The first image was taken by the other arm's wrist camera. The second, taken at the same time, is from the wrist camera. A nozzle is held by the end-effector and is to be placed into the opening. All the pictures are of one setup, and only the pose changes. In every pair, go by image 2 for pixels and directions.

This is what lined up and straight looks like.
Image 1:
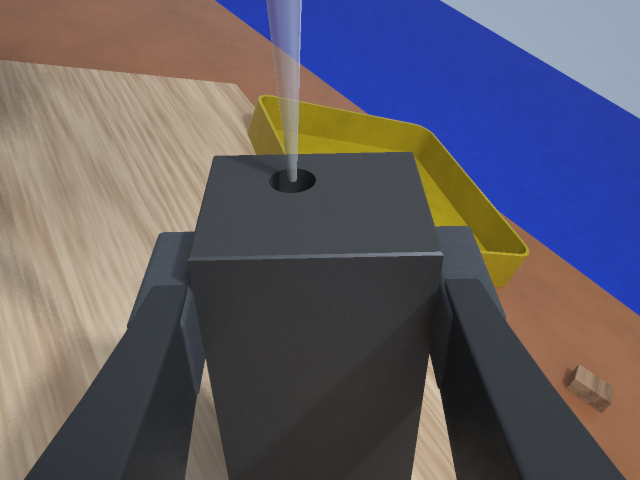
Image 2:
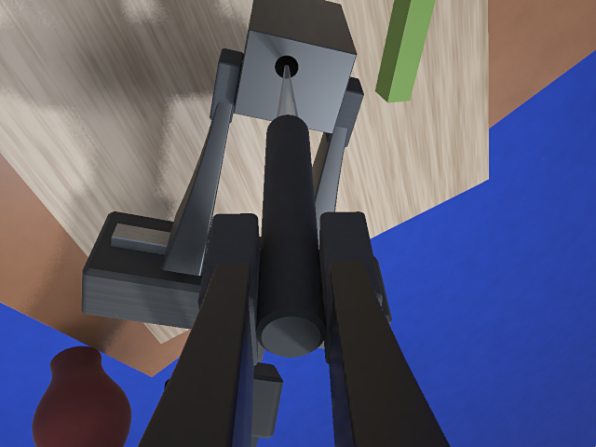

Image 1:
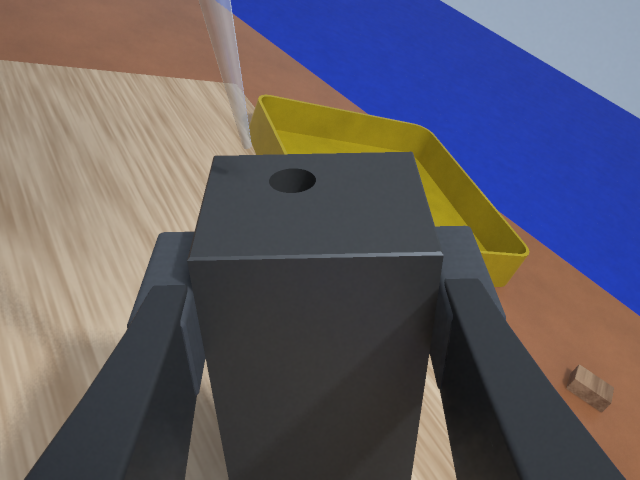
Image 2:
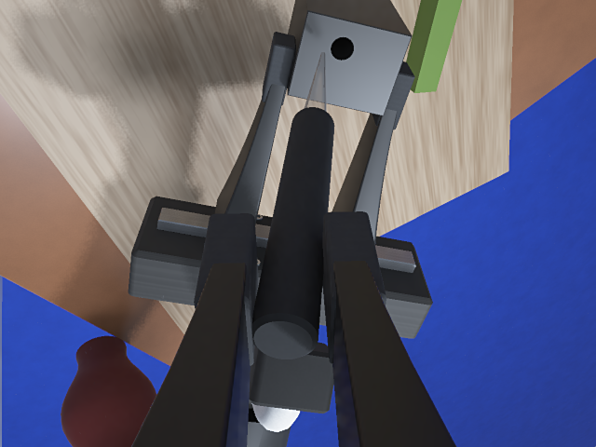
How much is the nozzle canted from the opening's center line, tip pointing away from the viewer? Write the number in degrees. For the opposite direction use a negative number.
-1
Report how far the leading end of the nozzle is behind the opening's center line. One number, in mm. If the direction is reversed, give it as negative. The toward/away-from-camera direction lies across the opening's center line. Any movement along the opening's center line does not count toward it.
-2.6
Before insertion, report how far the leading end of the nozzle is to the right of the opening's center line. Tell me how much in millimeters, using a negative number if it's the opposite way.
-7.4
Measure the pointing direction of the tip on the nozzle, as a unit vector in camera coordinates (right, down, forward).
[0.09, -0.62, 0.78]
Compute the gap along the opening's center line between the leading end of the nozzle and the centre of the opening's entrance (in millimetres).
7.9

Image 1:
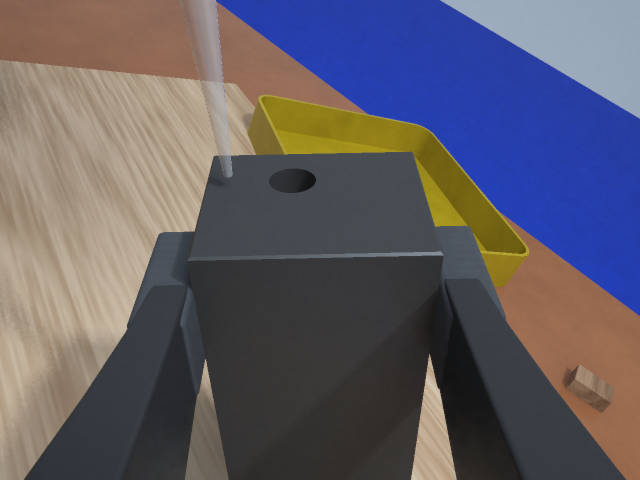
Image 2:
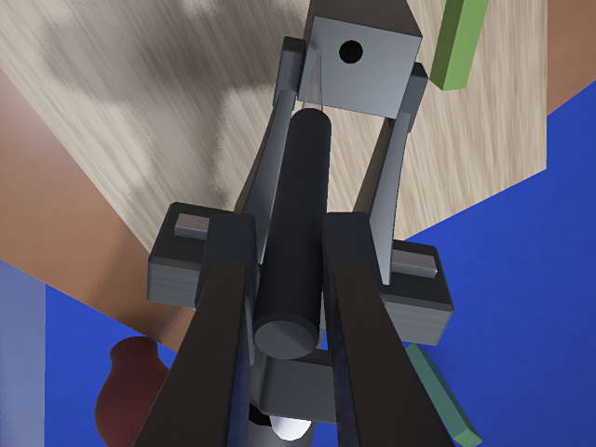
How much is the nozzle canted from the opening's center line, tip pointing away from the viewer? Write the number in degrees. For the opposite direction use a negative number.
-2
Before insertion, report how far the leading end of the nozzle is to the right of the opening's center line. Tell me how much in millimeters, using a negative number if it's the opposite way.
-11.8
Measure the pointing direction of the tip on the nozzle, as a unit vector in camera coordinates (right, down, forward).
[0.08, -0.62, 0.78]
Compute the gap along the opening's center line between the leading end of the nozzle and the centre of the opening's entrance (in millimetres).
2.9
